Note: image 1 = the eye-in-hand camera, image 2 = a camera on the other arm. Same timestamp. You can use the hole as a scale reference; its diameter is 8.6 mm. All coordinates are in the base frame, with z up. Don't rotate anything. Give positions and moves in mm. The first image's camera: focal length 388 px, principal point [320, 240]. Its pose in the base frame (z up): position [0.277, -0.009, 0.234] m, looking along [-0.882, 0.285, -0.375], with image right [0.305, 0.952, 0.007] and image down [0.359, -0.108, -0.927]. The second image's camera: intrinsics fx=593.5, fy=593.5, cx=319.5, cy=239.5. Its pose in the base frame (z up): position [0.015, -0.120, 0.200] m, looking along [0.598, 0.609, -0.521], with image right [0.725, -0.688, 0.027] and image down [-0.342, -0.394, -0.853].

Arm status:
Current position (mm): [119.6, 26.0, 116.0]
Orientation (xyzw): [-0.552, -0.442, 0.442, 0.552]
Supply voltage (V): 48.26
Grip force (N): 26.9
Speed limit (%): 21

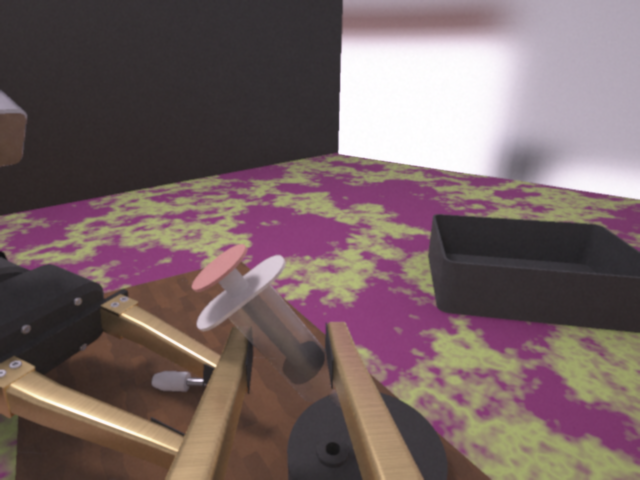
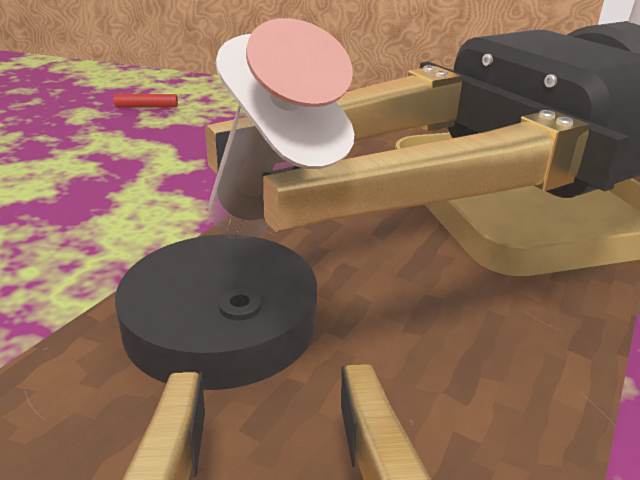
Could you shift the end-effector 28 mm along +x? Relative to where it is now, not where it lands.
[28.0, 0.0, 0.0]

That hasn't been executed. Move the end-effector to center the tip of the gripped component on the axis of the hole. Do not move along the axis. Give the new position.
[119.5, 22.2, 116.0]

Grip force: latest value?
26.9 N
